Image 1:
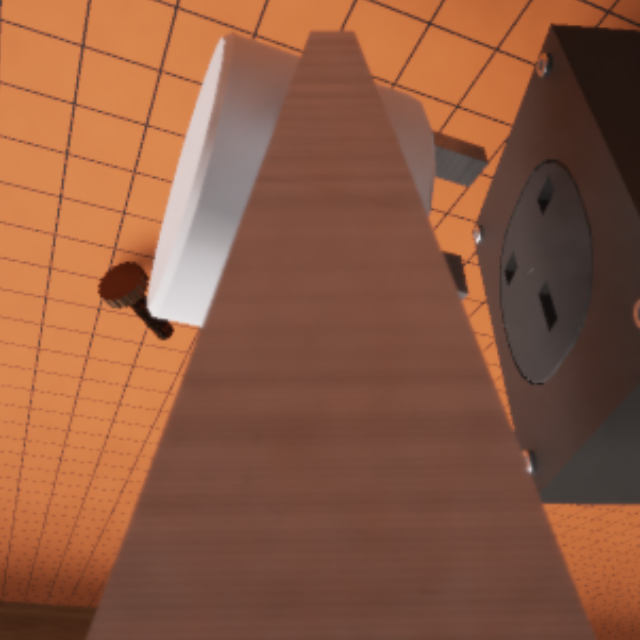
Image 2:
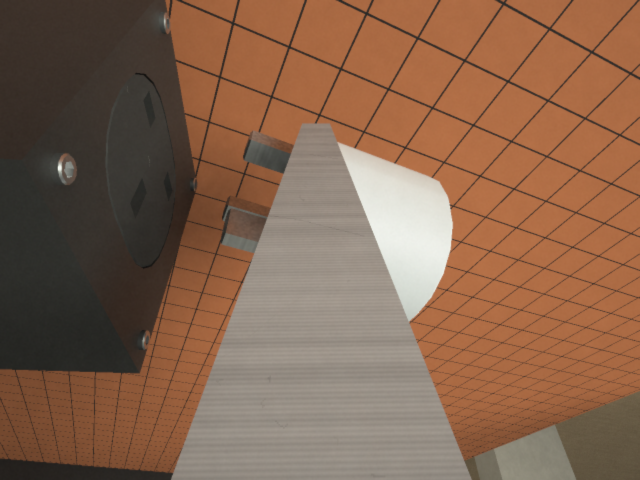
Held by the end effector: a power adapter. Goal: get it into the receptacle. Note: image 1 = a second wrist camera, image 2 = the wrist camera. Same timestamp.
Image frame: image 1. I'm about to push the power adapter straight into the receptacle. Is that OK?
No. Tilt the power adapter's tail end 10.9° toward the bottom of the picture and 14.4° to the far side, pivoting on its tip. Move the power adapter 3.9 mm toward the bottom of the picture and 5.3 mm to the far side. Then push it straight in.
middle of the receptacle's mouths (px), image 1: (538, 272)
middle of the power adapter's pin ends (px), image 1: (454, 247)
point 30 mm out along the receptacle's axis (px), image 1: (379, 265)
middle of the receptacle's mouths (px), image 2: (148, 175)
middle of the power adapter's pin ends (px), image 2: (229, 203)
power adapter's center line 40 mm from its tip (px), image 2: (375, 247)
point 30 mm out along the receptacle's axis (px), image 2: (281, 184)
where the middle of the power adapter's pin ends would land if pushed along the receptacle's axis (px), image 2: (154, 198)
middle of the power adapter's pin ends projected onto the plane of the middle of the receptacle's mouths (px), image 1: (550, 252)
